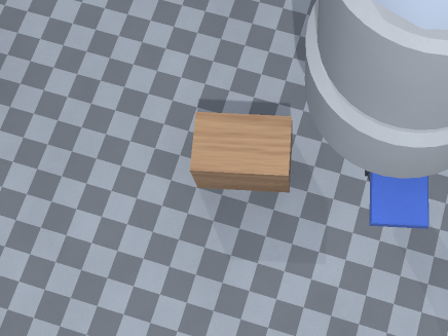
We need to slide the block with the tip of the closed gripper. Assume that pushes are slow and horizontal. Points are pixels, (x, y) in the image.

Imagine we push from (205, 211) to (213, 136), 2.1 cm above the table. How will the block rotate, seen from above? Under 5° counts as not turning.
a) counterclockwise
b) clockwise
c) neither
b
